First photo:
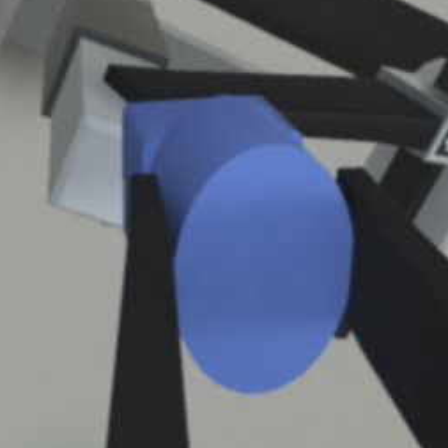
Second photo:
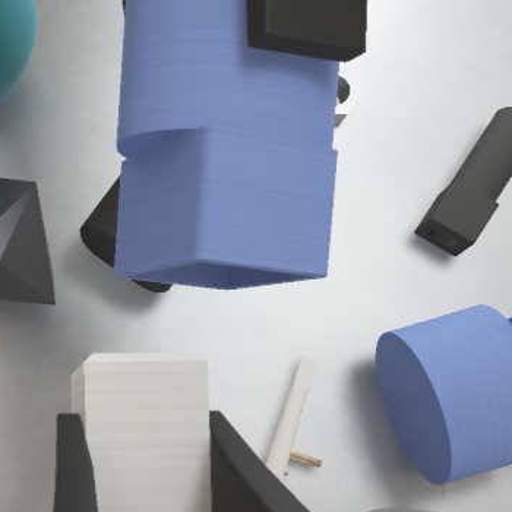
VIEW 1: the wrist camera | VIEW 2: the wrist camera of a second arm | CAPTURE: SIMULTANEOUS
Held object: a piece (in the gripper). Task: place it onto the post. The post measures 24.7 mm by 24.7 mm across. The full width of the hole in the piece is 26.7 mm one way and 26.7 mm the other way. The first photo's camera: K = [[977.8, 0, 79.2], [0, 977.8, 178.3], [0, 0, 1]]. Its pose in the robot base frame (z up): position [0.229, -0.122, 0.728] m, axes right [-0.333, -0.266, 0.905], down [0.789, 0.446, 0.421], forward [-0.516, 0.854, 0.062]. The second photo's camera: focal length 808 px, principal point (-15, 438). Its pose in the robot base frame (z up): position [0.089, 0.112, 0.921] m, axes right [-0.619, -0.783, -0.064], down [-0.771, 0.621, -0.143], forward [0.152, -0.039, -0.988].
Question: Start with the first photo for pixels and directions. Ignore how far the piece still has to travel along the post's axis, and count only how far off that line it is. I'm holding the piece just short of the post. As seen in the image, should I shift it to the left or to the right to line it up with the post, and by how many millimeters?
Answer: To the left, 18 mm

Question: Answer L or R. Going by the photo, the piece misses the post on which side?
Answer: R

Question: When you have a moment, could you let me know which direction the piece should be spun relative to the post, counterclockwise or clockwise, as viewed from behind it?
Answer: Clockwise

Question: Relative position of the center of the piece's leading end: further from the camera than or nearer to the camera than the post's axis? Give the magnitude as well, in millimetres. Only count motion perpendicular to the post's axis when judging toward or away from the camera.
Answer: Nearer, 6 mm

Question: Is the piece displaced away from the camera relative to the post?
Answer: No

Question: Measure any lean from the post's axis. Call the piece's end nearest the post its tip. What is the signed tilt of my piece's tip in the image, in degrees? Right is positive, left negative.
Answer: -7°
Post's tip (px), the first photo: (115, 180)
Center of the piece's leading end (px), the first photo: (193, 167)
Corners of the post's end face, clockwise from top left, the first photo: (89, 126), (173, 156), (139, 231), (57, 204)
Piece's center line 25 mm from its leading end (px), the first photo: (223, 213)
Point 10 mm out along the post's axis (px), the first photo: (117, 198)
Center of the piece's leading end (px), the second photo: (215, 277)
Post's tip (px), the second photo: (134, 358)
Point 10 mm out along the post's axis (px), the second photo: (133, 312)
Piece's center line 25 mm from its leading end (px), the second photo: (225, 150)
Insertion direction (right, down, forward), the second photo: [0.02, 1.00, -0.02]
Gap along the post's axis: 15 mm
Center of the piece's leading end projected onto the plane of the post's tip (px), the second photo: (217, 350)
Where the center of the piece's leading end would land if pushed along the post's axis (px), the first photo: (185, 142)

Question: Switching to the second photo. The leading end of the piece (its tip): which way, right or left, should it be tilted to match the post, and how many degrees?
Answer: Right, 5°

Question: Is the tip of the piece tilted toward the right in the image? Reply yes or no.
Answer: no

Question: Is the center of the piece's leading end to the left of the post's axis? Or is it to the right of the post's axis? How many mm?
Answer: Right, 17 mm

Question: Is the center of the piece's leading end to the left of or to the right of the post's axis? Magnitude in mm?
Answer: Right, 17 mm
